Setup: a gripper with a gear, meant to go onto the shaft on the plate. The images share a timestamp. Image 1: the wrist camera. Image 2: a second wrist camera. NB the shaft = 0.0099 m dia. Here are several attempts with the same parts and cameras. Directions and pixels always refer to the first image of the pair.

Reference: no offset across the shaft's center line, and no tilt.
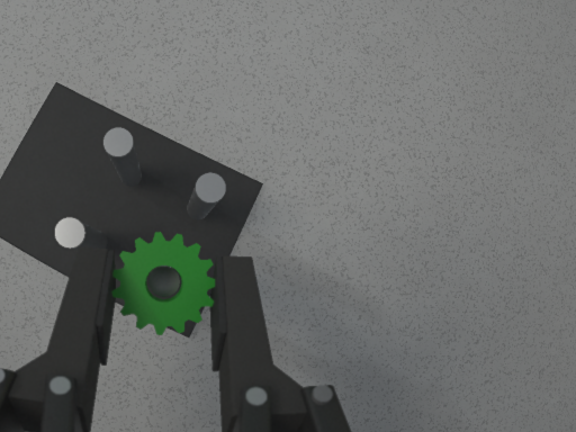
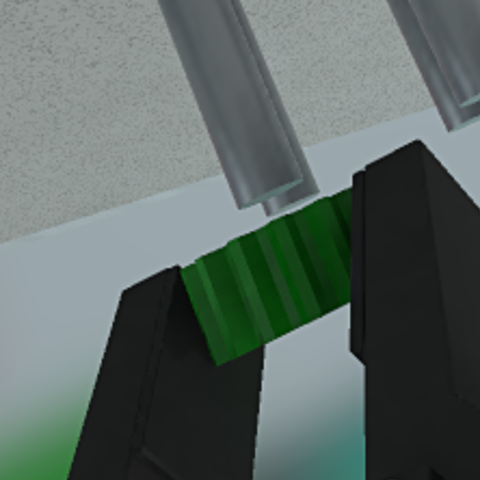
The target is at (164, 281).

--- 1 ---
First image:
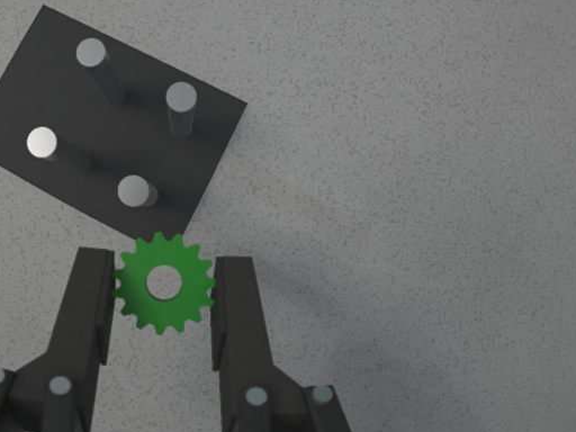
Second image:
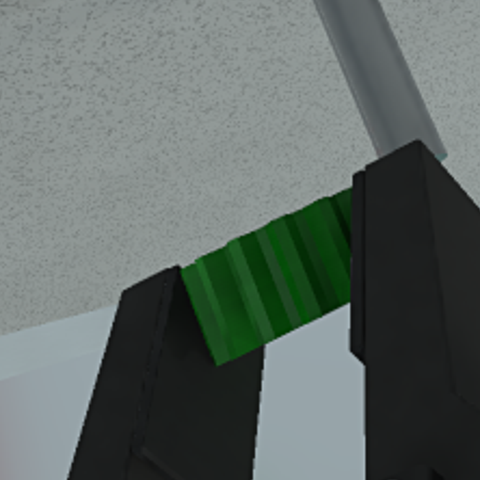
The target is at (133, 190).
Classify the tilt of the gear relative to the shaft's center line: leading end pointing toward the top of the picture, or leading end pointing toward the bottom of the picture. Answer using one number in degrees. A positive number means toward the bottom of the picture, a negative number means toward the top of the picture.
+6.6

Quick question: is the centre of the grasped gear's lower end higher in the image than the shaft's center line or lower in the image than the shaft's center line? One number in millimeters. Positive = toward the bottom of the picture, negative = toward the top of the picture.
+28.4

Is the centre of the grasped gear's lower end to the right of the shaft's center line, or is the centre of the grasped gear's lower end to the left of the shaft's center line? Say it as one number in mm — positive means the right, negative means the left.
+9.9

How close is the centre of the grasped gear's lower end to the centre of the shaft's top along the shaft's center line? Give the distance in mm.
3.3 mm

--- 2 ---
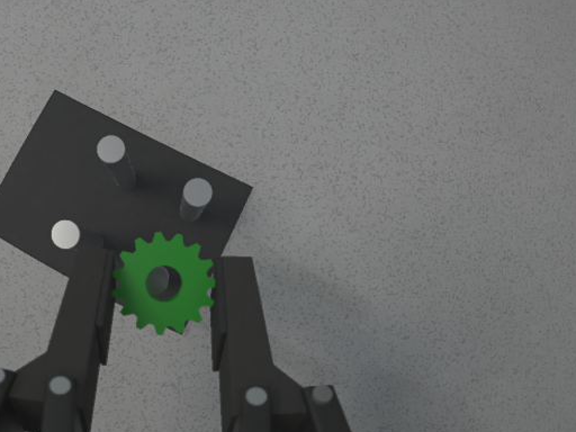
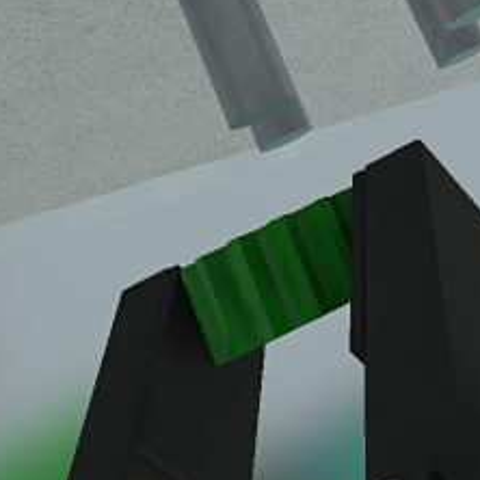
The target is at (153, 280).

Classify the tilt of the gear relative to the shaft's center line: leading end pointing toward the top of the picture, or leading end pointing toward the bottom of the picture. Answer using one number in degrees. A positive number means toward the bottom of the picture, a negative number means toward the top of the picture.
0.0

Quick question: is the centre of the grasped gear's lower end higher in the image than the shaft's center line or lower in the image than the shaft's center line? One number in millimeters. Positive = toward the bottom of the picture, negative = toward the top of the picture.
-0.1

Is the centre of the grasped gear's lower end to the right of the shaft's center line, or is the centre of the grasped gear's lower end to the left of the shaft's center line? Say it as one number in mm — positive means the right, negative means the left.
+3.6

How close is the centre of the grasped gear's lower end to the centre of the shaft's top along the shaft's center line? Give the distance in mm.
14.7 mm

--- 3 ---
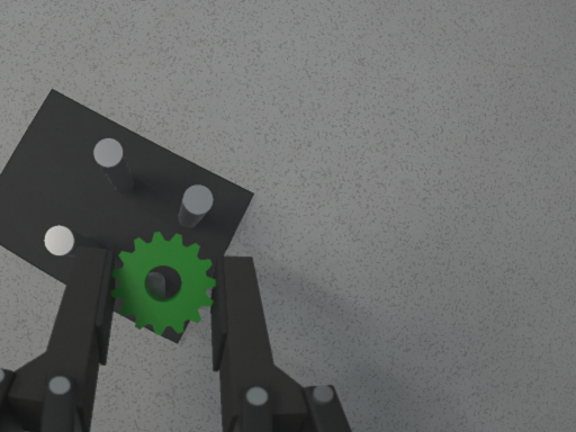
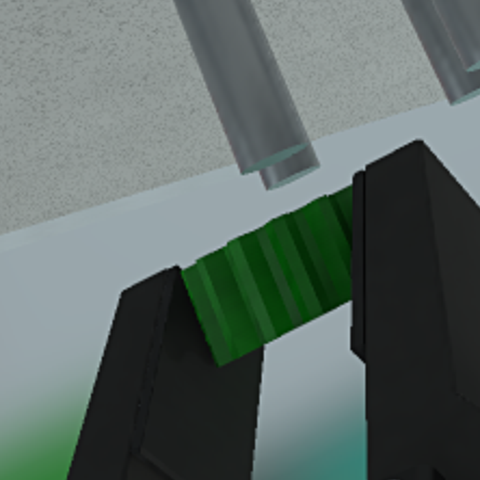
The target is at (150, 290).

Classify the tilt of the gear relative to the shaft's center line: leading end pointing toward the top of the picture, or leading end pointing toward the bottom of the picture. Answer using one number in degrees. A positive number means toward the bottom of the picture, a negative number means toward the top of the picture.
0.0

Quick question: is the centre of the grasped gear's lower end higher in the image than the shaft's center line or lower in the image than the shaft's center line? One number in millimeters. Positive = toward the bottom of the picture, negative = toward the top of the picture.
-3.2

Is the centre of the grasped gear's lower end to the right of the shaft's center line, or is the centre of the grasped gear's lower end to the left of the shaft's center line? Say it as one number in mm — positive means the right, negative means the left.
+4.4

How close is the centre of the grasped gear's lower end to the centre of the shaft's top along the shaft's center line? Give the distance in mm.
7.9 mm
